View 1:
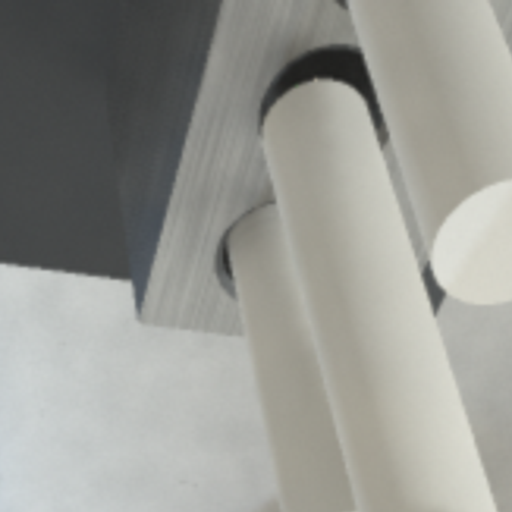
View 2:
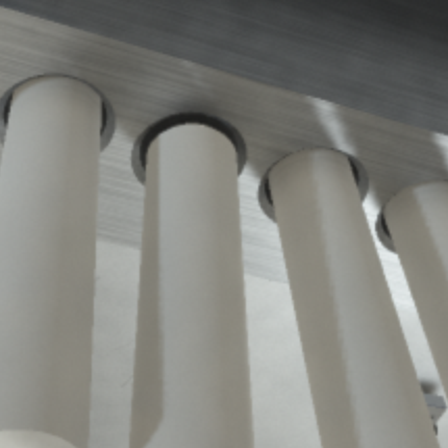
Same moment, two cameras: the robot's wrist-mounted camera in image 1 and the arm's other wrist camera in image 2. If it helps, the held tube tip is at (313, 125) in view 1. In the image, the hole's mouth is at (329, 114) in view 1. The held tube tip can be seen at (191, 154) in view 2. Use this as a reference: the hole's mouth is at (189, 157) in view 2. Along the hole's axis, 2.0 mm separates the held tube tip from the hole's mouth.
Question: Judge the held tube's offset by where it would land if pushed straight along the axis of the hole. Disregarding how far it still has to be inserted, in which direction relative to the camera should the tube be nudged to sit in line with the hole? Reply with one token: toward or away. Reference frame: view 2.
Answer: away
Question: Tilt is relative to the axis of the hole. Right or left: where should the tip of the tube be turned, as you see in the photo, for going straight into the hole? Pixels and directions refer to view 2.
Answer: left
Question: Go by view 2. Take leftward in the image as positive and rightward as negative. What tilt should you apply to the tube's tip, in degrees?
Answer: 4°
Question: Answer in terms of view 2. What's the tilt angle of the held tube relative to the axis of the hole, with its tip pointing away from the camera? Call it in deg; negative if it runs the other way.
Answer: -1
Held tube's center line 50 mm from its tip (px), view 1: (398, 416)
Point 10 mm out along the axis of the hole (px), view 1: (343, 161)
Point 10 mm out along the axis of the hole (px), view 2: (193, 202)
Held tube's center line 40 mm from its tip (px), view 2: (191, 385)
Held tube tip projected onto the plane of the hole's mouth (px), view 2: (190, 146)
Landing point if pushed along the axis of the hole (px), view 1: (311, 115)
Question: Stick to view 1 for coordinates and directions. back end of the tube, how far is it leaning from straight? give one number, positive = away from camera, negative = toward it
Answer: +4°
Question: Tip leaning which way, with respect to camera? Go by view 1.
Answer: Toward the camera.
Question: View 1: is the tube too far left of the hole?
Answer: yes
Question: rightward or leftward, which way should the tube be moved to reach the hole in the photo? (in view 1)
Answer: rightward
